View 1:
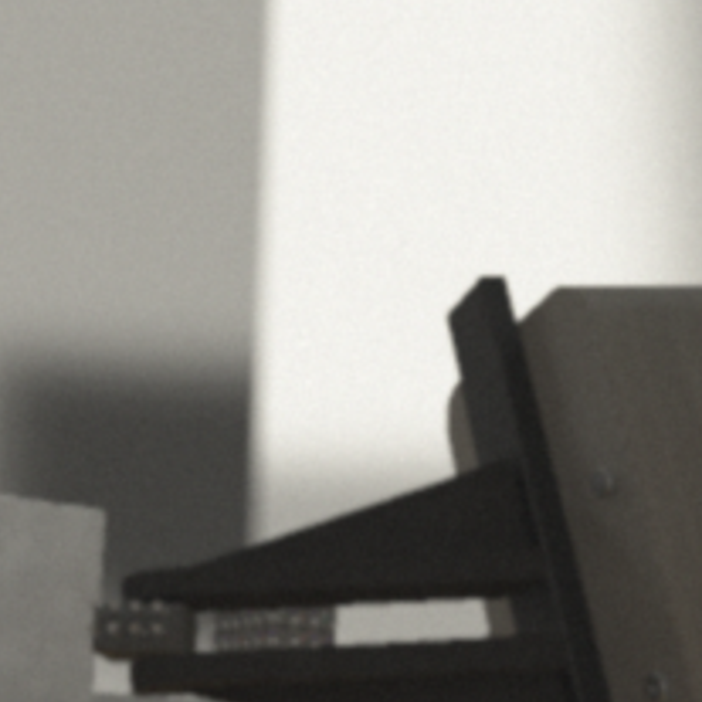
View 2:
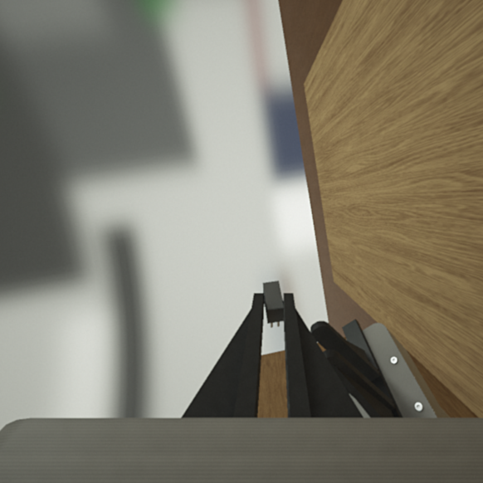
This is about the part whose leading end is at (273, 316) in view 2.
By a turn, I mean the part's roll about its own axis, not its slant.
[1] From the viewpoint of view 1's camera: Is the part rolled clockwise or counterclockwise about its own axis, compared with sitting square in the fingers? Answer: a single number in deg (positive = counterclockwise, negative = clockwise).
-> -9
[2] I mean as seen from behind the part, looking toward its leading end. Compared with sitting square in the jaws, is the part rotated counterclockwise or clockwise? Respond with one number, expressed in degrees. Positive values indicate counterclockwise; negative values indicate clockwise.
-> 9
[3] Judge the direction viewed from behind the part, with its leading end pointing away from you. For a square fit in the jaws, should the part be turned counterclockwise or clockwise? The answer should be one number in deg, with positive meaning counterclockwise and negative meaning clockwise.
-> -9
